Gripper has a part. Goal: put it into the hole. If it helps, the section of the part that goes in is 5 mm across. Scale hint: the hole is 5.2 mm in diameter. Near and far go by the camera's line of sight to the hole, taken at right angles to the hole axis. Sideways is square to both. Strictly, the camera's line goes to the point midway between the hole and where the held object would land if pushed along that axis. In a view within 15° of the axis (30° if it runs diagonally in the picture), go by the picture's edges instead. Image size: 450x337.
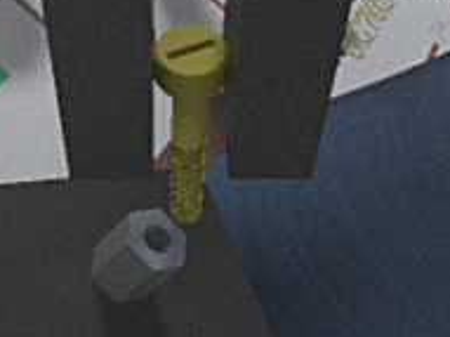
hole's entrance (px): [157, 238]
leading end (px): [186, 210]
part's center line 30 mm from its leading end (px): [190, 84]
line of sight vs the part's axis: 33.2°
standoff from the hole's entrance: 3.0 mm
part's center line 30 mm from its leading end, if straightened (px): [302, 104]
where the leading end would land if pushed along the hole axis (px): [176, 219]
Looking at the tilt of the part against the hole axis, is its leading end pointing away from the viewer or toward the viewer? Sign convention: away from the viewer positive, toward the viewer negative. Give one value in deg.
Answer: +20.4
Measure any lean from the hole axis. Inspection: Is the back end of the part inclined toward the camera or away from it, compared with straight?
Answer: The back end is inclined 20.4° toward the camera.
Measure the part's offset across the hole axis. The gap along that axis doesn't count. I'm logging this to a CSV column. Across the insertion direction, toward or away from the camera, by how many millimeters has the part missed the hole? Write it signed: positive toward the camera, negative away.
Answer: -6.0
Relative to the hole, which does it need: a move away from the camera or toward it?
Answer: toward
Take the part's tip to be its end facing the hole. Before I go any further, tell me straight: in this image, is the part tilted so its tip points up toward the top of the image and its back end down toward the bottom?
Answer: No
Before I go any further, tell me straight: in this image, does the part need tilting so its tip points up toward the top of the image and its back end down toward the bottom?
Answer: Yes
